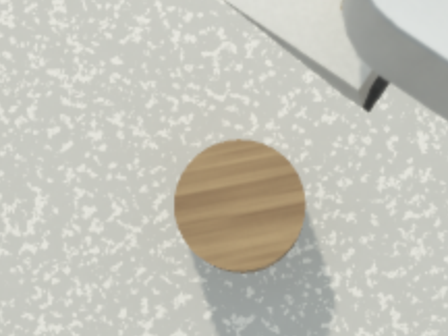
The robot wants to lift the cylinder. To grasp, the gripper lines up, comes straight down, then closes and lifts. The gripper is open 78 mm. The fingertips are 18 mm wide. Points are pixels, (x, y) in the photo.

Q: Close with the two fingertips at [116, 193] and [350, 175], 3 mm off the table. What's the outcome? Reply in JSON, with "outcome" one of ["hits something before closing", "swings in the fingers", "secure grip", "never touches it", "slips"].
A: {"outcome": "secure grip"}
